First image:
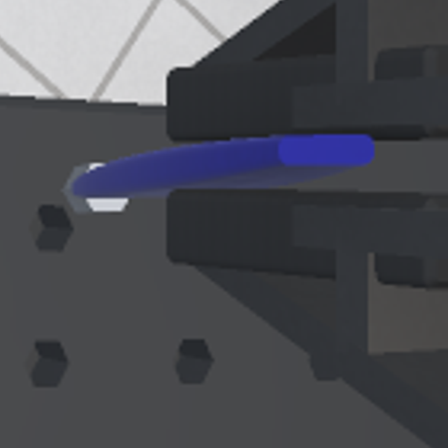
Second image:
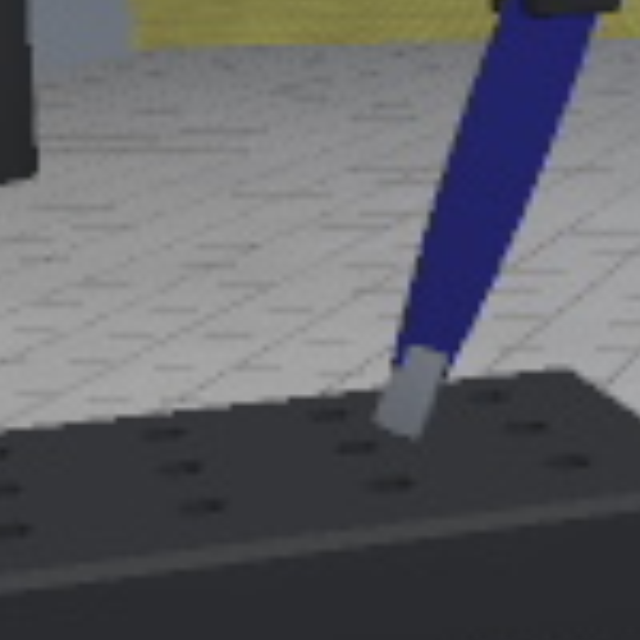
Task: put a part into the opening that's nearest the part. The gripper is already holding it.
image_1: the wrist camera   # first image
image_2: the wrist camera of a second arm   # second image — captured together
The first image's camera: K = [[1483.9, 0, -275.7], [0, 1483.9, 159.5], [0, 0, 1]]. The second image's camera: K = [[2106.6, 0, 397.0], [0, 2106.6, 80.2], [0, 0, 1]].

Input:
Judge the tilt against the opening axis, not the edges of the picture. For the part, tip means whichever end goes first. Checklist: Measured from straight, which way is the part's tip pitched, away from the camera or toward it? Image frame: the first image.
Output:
The tip is pitched 23° away from the camera.
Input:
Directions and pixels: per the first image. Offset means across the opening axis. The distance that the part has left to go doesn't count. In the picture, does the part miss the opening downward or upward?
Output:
It misses upward in the picture.
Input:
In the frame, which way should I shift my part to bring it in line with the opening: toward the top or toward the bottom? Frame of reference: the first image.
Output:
bottom
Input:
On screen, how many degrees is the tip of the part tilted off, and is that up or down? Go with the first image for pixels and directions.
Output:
2°, down
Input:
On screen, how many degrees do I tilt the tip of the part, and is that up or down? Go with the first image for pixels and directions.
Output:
2°, up
